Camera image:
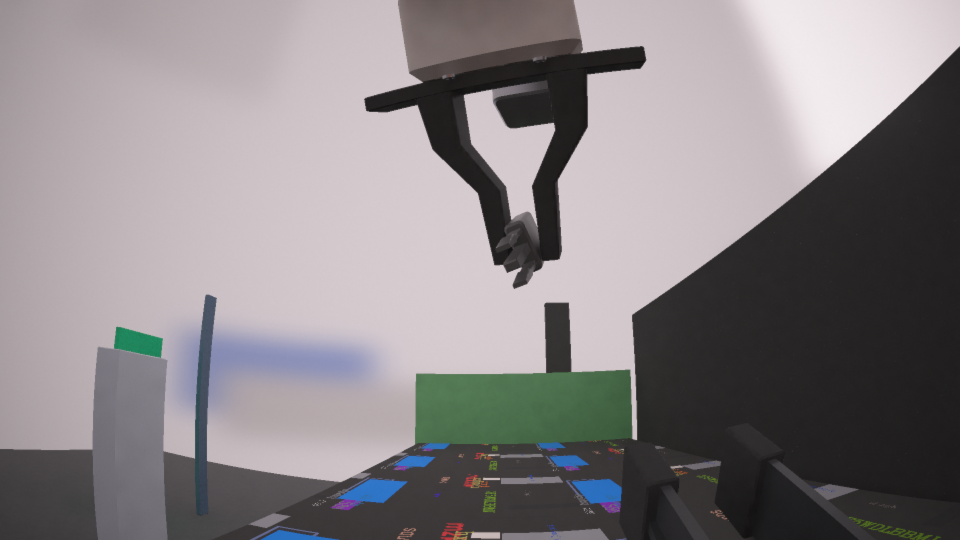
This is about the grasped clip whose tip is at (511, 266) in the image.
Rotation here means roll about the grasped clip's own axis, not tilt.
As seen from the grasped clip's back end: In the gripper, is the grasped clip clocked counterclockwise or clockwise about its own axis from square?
clockwise
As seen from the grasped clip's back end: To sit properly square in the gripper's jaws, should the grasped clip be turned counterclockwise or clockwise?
counterclockwise
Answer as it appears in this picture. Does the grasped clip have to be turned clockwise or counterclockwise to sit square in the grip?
clockwise
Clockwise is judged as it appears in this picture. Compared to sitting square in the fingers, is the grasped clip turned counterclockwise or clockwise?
counterclockwise
